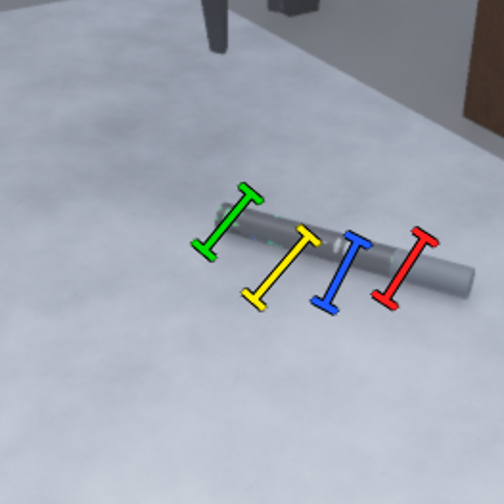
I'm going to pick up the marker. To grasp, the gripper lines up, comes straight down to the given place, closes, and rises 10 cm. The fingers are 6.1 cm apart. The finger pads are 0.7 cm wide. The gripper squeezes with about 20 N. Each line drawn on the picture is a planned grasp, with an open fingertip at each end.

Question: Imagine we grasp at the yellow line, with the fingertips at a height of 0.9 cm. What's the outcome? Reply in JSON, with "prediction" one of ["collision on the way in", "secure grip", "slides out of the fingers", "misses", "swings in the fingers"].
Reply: {"prediction": "collision on the way in"}
